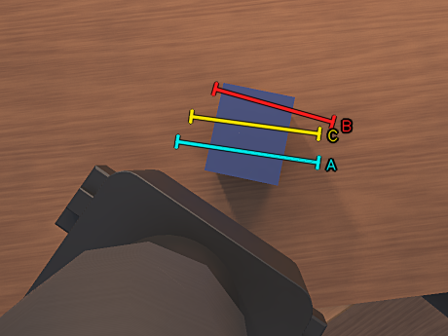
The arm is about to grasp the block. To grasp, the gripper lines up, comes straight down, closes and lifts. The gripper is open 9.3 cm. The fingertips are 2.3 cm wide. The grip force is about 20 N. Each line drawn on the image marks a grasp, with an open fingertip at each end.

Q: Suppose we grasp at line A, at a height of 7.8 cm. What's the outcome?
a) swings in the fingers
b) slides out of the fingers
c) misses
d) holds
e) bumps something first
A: c
